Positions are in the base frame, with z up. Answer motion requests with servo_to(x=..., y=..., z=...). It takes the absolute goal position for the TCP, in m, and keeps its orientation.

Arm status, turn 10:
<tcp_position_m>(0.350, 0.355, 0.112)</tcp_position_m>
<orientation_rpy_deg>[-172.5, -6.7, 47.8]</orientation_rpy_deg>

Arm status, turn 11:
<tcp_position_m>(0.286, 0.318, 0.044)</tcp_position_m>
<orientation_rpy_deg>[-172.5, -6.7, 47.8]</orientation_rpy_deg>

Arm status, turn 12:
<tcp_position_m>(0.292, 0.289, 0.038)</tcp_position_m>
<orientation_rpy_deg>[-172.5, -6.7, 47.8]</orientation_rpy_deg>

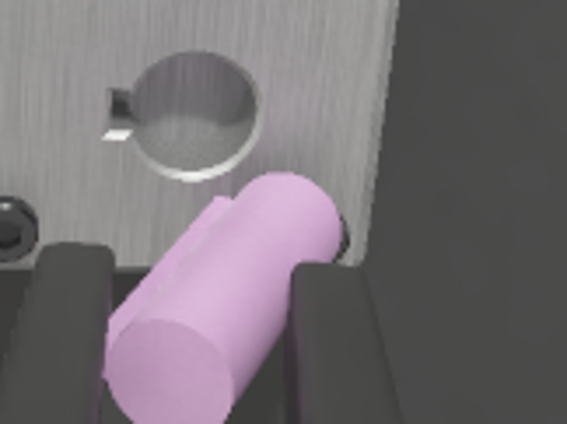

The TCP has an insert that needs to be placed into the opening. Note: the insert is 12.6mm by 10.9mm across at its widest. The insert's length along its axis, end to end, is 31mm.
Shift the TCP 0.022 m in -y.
servo_to(x=0.292, y=0.267, z=0.038)
